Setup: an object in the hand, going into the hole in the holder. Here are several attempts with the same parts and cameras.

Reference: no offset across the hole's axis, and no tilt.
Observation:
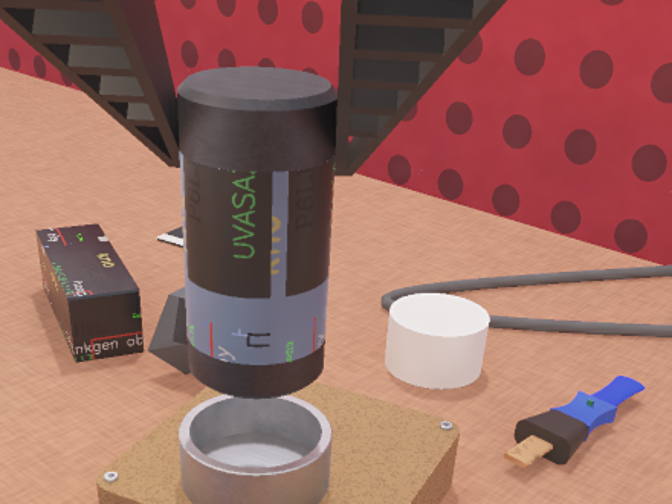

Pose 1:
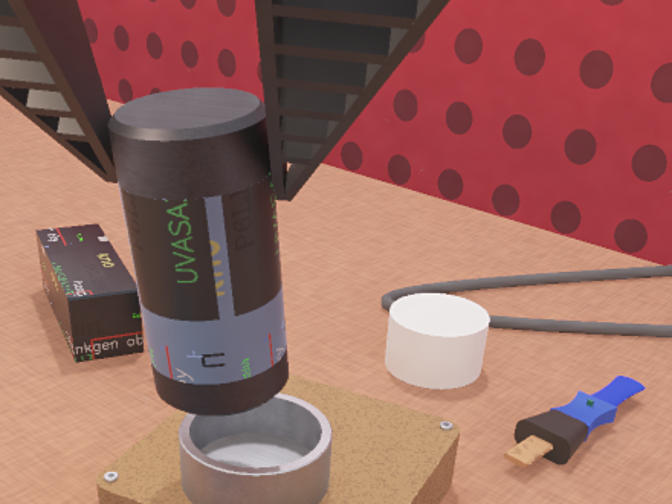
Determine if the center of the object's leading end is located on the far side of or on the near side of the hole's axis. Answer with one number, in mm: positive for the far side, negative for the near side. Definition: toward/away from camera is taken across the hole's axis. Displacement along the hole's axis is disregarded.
0.6

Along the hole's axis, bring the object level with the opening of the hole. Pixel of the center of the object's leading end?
(223, 428)

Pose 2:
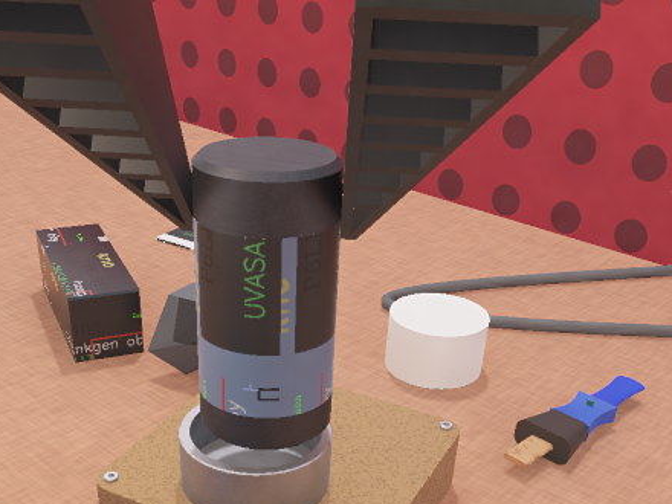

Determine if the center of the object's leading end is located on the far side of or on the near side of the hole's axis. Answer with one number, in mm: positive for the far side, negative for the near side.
0.0

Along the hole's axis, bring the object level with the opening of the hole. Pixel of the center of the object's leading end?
(265, 429)

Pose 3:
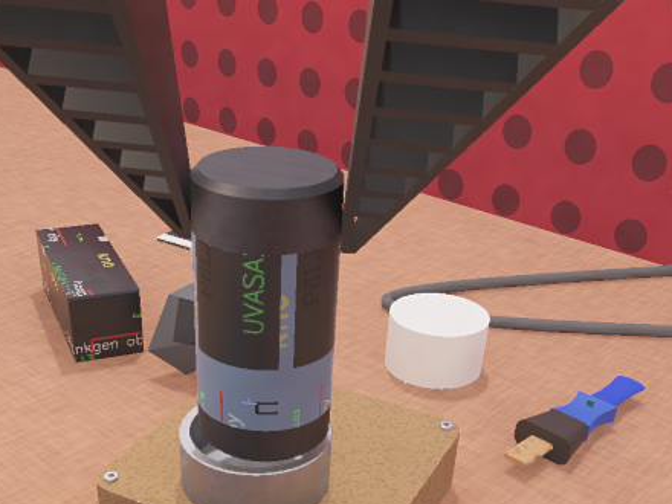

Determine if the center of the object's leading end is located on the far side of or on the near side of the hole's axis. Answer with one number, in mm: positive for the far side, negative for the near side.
-2.4

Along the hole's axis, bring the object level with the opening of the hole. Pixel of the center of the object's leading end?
(264, 433)

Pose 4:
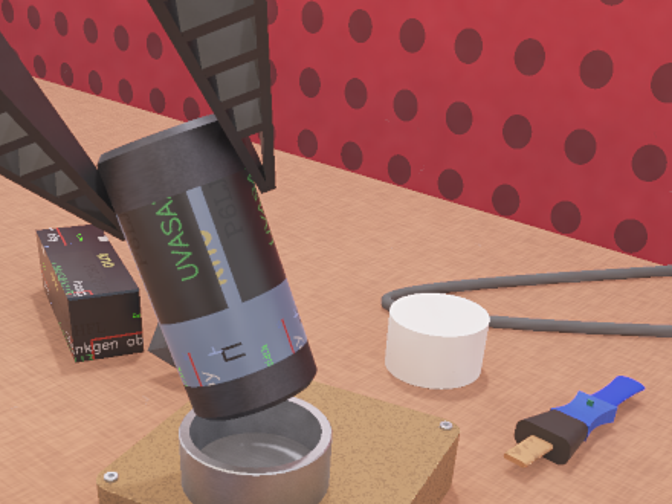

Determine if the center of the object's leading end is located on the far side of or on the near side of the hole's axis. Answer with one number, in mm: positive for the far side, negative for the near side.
3.7

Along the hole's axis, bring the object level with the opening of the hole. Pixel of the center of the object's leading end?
(257, 423)

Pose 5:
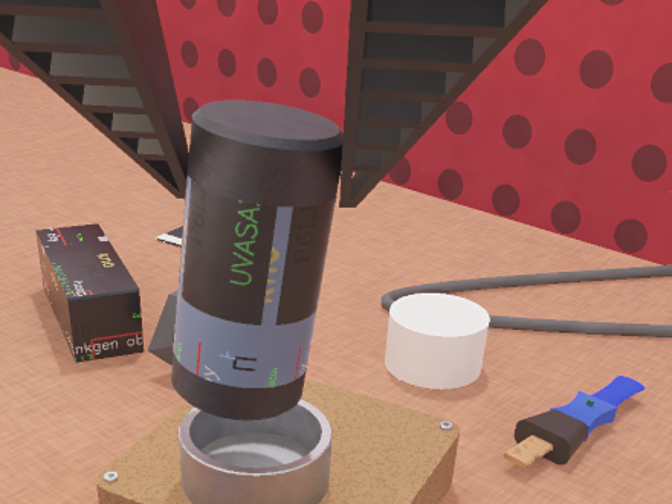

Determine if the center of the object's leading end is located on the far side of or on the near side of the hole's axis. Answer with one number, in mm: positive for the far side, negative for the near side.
3.1

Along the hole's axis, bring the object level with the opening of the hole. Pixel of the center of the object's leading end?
(236, 423)

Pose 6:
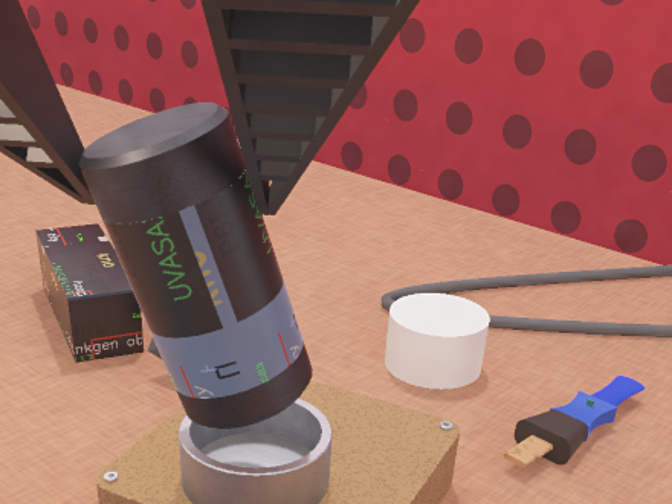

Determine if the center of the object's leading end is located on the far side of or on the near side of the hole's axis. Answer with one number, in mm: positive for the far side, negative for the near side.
-2.2

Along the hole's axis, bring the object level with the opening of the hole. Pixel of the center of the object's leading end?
(250, 433)

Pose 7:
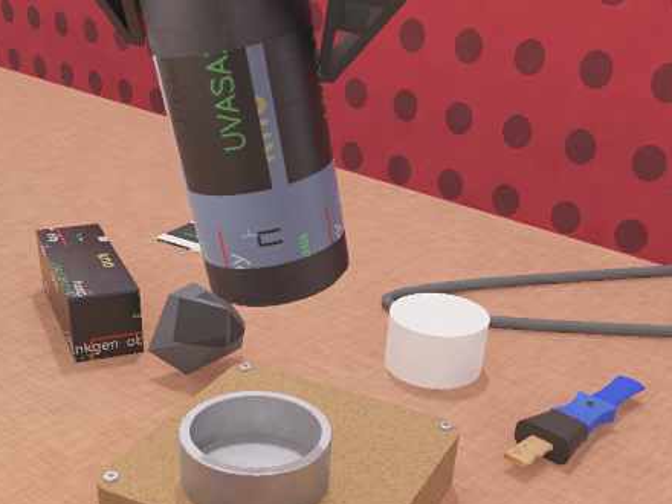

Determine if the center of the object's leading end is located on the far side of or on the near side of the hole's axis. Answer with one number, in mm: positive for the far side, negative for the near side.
3.9

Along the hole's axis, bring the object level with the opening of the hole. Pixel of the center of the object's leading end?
(277, 422)
